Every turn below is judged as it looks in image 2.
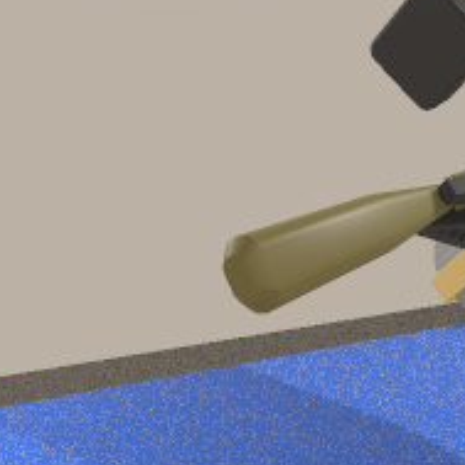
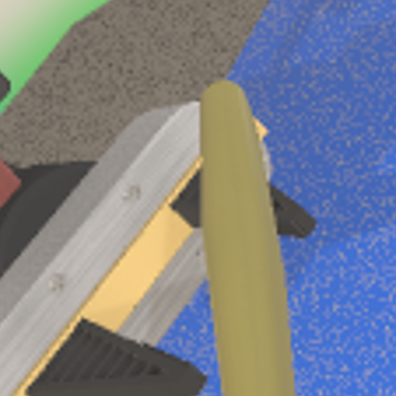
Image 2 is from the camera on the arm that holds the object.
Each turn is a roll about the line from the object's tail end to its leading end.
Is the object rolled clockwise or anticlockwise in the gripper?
anticlockwise
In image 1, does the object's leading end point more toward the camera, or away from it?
toward
